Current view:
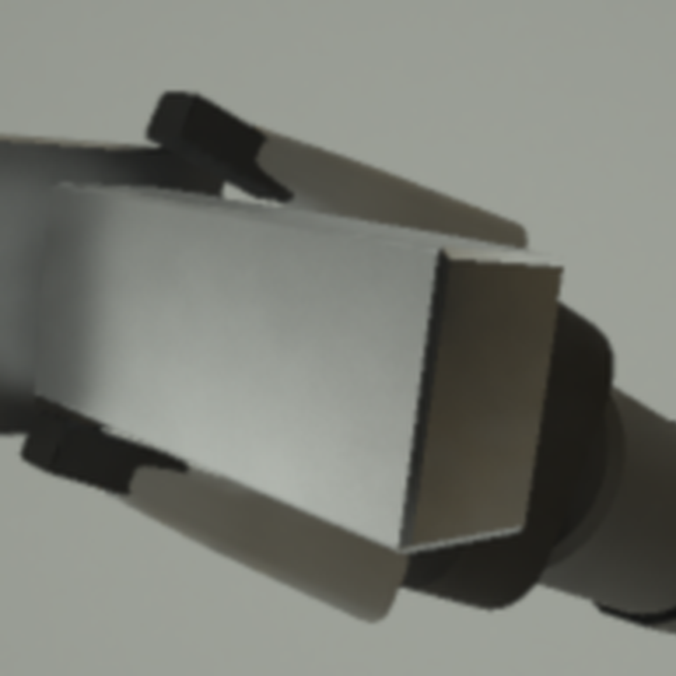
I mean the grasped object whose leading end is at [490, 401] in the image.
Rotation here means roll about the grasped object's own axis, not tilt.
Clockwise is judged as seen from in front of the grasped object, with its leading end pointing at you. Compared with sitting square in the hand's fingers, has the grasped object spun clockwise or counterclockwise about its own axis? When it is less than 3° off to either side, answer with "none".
counterclockwise
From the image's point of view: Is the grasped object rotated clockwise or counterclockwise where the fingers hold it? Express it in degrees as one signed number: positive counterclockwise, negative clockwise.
19
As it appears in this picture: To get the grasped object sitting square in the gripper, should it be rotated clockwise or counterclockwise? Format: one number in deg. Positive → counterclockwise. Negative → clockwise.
-19
